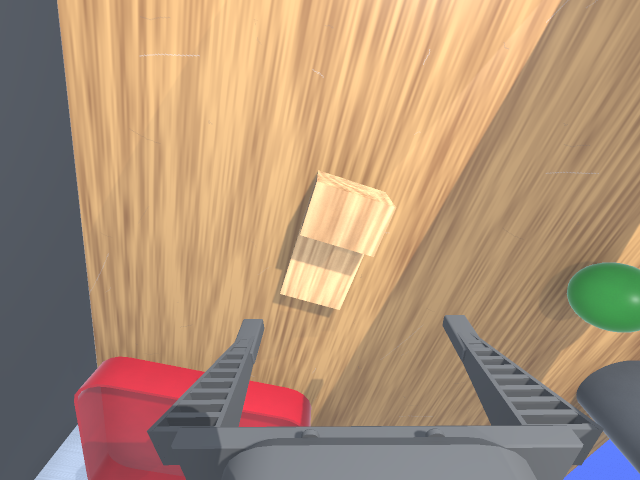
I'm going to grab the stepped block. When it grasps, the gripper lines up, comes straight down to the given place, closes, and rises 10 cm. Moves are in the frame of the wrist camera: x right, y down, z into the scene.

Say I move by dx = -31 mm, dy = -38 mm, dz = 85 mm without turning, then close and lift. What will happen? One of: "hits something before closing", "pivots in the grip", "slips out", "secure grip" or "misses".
hits something before closing
